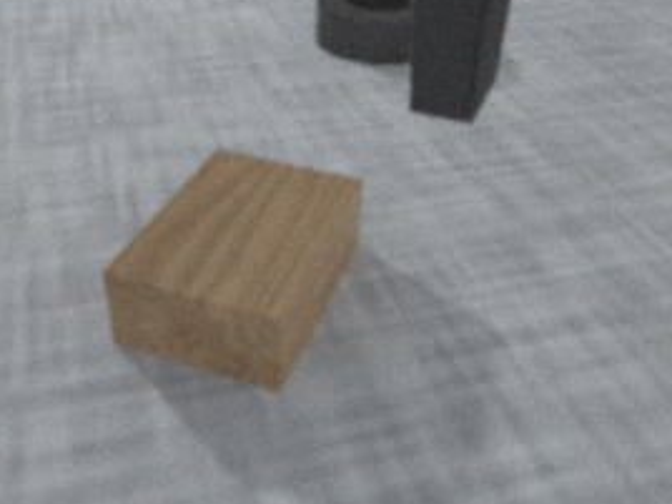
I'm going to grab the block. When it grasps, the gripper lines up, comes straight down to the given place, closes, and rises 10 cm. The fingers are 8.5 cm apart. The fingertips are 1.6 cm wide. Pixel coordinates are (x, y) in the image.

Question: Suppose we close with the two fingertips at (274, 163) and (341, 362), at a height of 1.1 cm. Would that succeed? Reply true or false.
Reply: false
